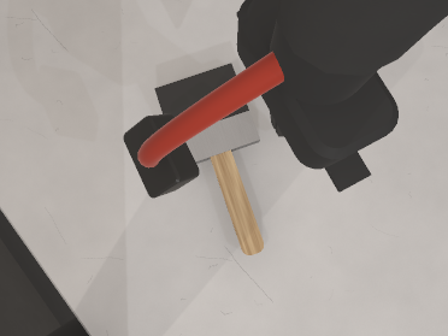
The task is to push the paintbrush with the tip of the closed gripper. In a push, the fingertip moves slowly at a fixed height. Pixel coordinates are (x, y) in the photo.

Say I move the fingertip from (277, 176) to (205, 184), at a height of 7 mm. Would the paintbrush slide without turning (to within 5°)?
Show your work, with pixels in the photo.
In the photo, it goes mostly left.
The center of mass is at (215, 140).
The push's line passes below the center of mass.
Pushing left, below the center of mass, turns it clockwise.
Answer: No
